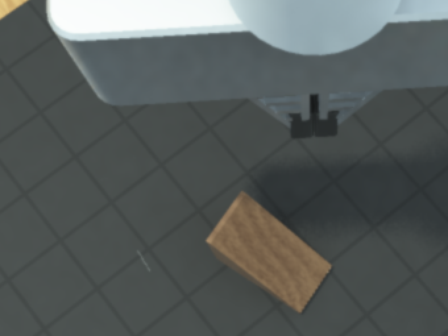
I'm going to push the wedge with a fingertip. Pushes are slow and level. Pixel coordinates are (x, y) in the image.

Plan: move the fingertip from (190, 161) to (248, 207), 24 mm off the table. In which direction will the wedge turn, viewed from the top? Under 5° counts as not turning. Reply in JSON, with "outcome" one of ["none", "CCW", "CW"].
{"outcome": "CW"}
